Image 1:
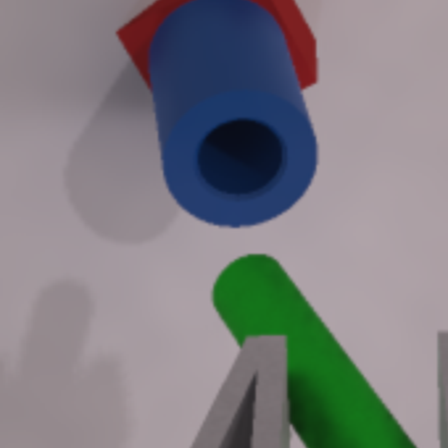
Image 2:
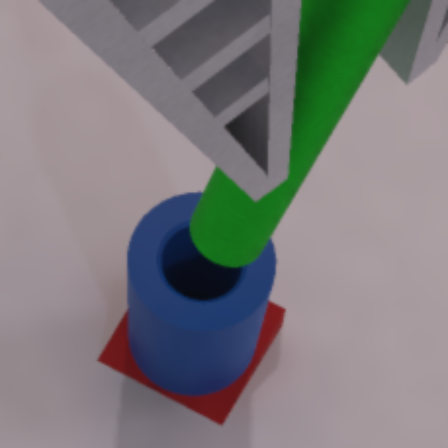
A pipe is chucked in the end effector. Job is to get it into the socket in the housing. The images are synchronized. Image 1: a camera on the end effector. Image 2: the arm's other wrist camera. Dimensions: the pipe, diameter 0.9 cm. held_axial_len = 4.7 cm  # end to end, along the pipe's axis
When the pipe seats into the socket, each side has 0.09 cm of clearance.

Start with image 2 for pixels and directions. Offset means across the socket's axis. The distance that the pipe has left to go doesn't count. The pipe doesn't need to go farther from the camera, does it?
Yes, it does.

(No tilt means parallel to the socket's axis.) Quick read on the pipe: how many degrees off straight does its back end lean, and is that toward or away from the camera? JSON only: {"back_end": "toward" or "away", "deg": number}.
{"back_end": "away", "deg": 10.2}

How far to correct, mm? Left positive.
2.6 mm

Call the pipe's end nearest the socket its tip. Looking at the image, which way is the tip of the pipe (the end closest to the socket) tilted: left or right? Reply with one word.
left

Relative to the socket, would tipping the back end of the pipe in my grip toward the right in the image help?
No
